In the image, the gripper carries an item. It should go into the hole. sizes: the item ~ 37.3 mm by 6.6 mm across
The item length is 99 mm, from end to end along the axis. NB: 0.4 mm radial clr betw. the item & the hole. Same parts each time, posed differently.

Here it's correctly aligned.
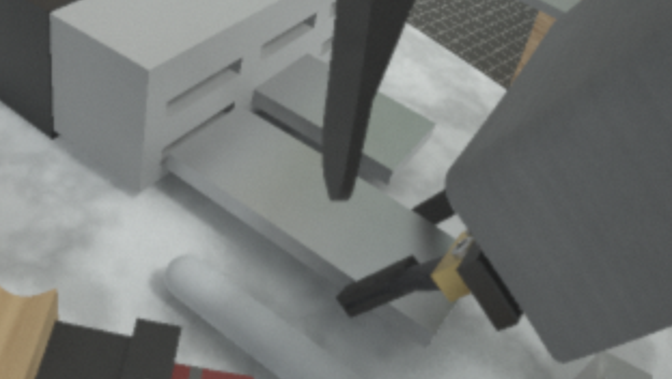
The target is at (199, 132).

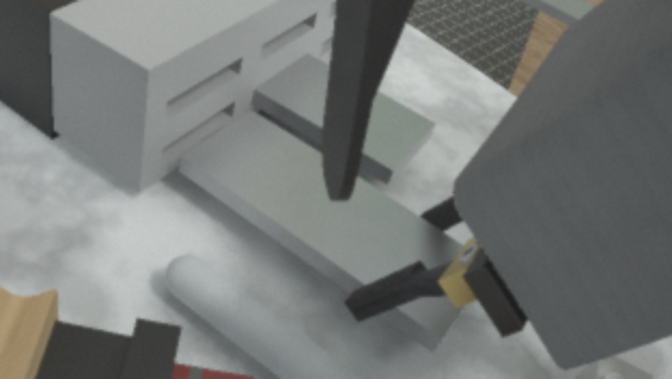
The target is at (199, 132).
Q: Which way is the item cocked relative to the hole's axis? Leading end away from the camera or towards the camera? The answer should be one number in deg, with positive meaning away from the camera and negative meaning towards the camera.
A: 1

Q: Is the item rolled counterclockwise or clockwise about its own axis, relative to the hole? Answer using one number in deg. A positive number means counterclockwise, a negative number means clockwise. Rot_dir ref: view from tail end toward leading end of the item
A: -1

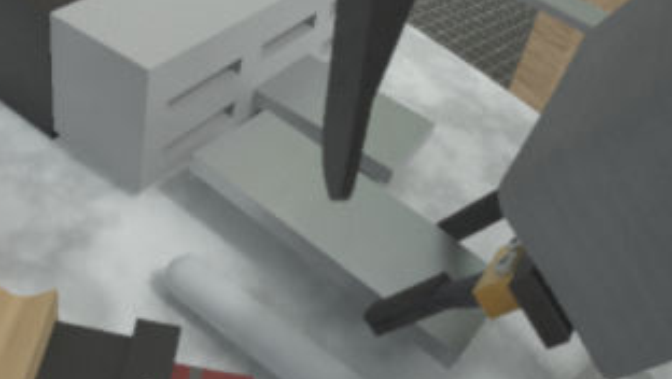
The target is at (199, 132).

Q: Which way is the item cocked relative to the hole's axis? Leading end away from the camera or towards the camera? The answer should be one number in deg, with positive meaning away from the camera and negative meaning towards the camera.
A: 0

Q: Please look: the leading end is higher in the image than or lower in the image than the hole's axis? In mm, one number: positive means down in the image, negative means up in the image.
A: -3.6

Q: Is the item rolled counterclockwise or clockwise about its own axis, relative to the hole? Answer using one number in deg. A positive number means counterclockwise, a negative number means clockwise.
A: -2

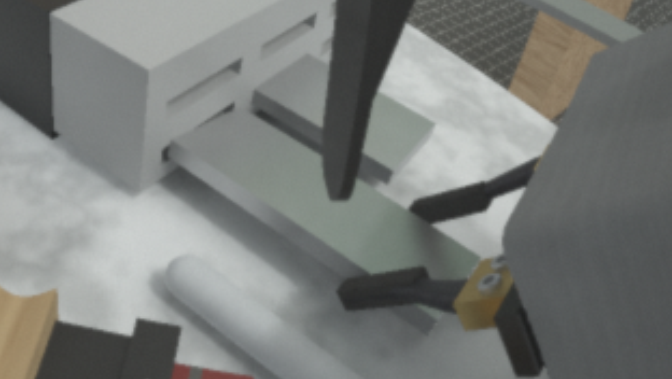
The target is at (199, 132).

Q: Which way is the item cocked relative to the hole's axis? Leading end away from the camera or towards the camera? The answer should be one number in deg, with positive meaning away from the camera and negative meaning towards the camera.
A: 1

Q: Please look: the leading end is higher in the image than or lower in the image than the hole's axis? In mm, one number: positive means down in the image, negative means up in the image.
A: -1.6

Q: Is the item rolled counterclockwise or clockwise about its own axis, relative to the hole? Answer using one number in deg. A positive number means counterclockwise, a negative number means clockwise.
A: -8

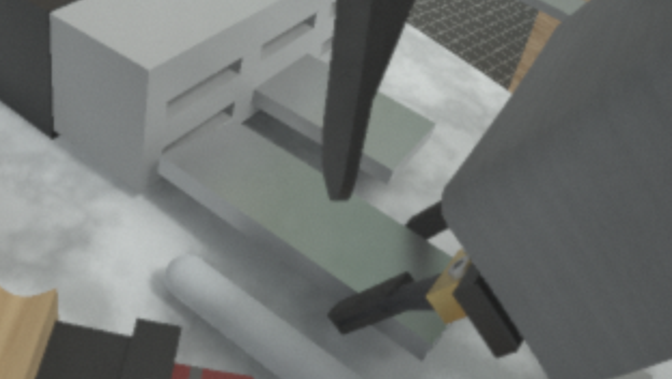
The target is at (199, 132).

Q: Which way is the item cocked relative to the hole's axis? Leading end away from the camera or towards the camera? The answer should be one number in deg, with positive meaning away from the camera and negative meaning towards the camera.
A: 3

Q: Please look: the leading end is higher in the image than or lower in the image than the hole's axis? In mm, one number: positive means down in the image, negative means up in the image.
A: 3.8

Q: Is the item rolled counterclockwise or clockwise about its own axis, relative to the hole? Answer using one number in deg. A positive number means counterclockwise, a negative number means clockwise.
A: -8

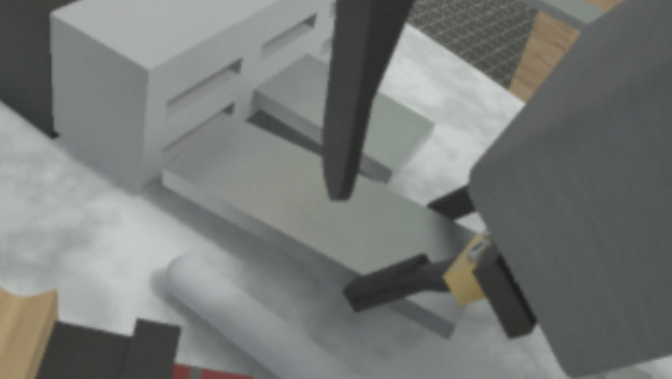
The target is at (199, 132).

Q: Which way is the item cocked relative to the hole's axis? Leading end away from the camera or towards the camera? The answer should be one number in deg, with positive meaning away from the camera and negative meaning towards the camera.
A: 0

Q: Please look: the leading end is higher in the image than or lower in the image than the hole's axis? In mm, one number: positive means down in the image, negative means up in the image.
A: 4.7

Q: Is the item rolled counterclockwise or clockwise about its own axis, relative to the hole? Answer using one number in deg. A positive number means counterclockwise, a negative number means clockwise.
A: 0

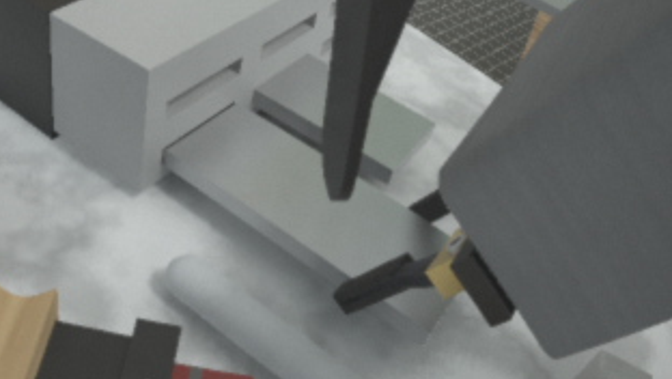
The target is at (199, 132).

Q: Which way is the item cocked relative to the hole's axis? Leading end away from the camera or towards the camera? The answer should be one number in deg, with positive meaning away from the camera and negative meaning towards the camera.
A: -1

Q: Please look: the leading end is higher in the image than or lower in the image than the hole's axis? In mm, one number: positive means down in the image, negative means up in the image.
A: -0.4

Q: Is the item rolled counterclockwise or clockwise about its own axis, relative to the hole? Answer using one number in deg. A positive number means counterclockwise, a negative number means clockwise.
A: 0

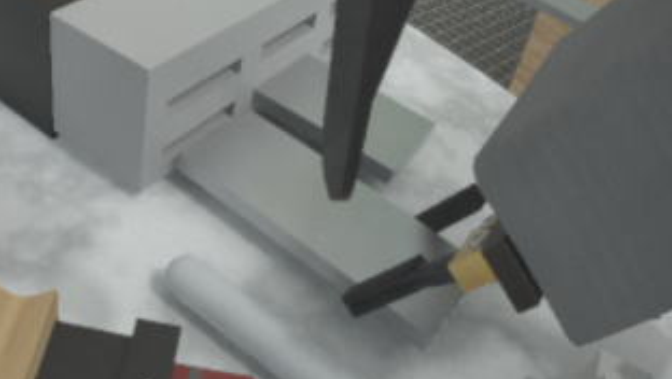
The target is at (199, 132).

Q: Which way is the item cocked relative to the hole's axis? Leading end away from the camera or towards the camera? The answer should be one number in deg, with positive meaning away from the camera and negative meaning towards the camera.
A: 1

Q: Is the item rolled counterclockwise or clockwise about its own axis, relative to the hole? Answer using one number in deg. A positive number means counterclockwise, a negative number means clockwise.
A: -1
